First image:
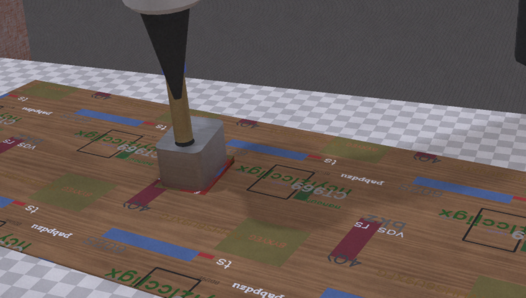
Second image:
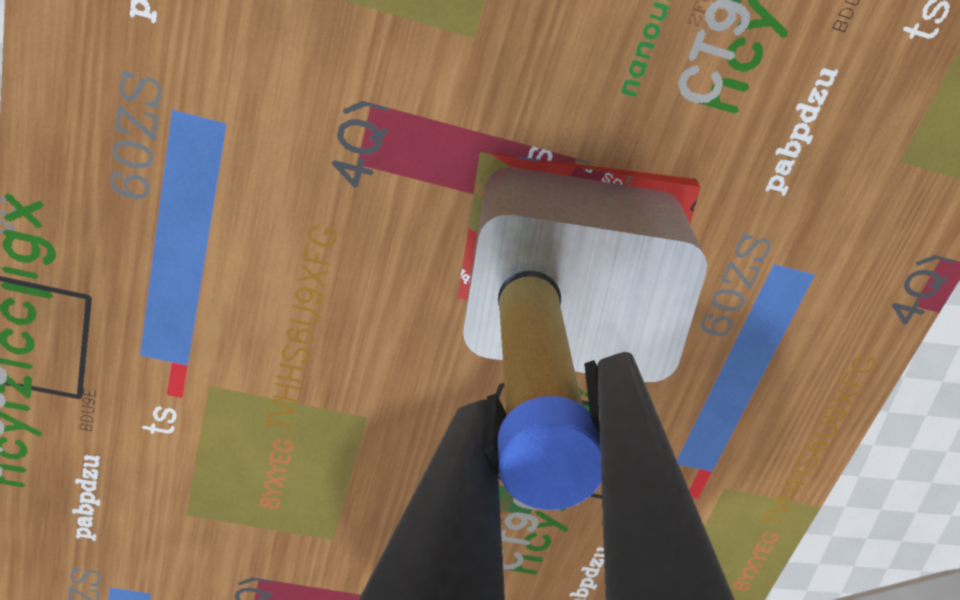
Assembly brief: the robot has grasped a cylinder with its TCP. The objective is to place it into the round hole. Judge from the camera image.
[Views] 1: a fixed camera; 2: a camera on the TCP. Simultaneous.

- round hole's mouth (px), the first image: (184, 141)
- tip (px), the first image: (183, 138)
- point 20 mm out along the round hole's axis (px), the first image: (181, 119)
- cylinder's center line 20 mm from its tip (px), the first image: (180, 115)
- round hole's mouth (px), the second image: (529, 299)
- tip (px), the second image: (529, 304)
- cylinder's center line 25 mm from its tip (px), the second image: (536, 355)
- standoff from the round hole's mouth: 3.0 mm
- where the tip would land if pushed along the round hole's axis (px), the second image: (528, 298)
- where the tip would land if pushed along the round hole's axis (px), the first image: (184, 141)
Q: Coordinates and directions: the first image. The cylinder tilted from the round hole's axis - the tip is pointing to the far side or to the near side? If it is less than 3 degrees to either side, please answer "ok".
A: near side
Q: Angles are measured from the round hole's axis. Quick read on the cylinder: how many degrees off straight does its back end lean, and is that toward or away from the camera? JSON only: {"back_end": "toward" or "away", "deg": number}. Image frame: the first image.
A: {"back_end": "away", "deg": 3.6}
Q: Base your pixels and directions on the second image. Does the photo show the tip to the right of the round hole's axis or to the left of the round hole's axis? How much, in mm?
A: 0.1 mm left
